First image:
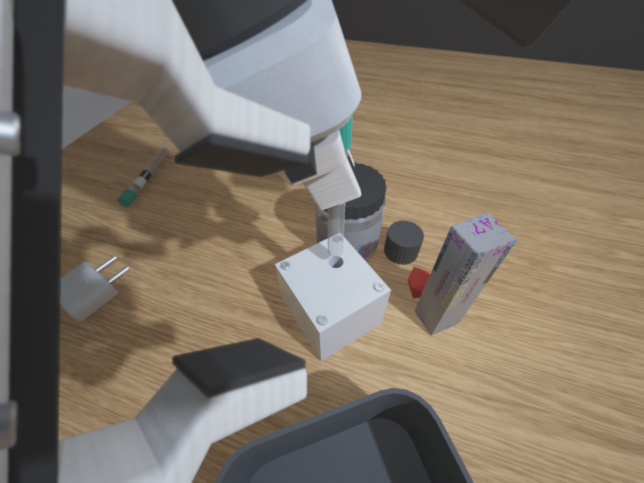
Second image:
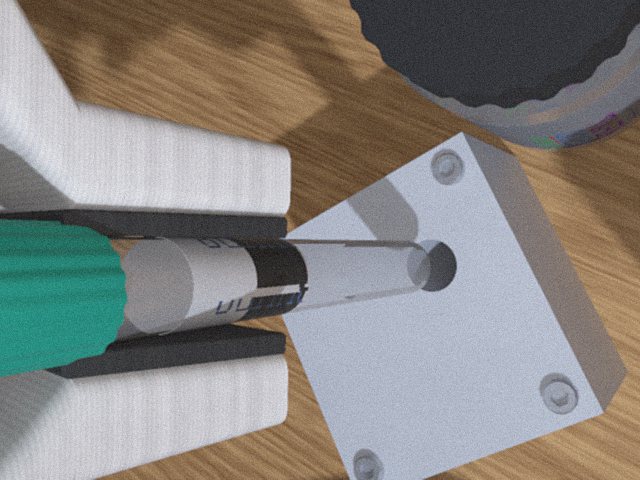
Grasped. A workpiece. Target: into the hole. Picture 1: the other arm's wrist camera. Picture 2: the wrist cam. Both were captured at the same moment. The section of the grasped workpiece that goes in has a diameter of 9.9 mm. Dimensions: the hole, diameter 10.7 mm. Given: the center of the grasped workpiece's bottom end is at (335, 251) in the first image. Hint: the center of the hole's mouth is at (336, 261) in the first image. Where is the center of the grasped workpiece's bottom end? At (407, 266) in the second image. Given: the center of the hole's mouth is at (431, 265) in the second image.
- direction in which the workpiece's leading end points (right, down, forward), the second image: [0.47, 0.01, 0.88]
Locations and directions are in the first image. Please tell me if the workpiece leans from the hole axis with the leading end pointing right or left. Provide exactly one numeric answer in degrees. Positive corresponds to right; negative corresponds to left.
0
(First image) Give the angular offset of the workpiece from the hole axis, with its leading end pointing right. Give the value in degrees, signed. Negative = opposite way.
0
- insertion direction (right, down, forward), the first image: [0.02, 0.64, 0.77]
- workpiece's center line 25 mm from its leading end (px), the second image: (350, 271)
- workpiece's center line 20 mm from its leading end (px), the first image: (335, 231)
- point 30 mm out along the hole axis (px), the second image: (371, 270)
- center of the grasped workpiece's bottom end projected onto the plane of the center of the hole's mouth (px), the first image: (334, 262)
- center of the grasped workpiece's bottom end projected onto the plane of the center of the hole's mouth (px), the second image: (428, 265)
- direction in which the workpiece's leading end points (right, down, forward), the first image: [0.02, 0.64, 0.77]
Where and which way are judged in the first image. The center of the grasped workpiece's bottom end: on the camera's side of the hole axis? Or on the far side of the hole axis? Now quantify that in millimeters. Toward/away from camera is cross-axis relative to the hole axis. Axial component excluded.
0.0 mm
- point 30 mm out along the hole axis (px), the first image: (336, 233)
